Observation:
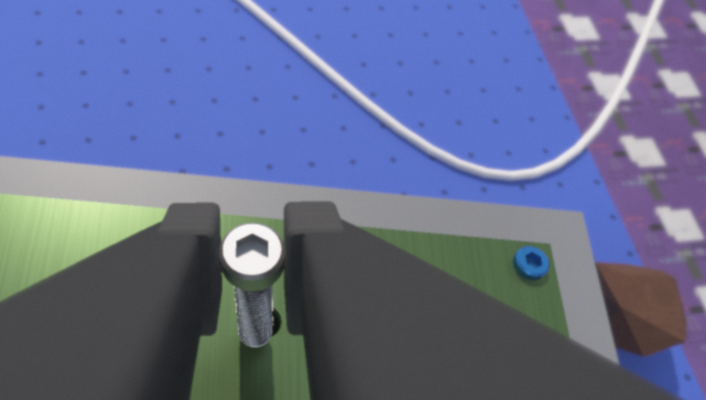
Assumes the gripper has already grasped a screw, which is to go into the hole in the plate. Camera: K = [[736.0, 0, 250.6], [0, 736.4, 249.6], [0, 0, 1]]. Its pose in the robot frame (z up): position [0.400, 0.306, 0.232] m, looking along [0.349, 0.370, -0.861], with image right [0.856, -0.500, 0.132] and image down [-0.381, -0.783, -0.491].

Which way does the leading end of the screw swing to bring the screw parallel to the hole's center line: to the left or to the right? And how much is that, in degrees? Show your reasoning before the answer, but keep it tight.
Leading end at (255, 332)
20 mm back along its center line: (253, 279)
If it were straight, that would be at (273, 280)
The difference has a component of 19.4 px to the left
At about 6.6 px/mm, that's 19.4 / 6.6 = 2.9 mm
Its top leans asin(2.9 / 20) = 8° that way, so its leading end points to the right
Answer: 8 degrees left
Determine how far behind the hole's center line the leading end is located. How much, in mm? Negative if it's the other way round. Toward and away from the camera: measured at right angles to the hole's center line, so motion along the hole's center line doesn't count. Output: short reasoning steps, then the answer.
Leading end at (255, 332), hole at (263, 320)
Gap along the axis ≈ 2.1 mm
Pushed straight in, it lands at (253, 337)
Its miss has a component of 18.7 px toward the viewer
Scale that way ≈ 5.1 px/mm
Offset = 18.7 / 5.1 = 3.7 mm
Answer: -3.7
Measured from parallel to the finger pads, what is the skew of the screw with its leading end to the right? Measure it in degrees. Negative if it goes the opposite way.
0
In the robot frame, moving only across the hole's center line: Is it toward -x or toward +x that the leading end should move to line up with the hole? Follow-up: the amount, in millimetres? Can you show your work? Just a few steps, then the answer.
Move to the right ≈ 0.6 mm, along [0.66, -0.75, 0.00]
Move away from the viewer ≈ 3.7 mm, along [0.75, 0.66, 0.00]
x: 0.6 × 0.66 + 3.7 × 0.75 = 3.2 mm
Answer: 3.2 mm +x
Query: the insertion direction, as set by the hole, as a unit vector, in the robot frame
[0.00, 0.00, -1.00]
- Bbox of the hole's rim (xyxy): [244, 303, 281, 338]
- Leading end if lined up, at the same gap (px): (264, 315)
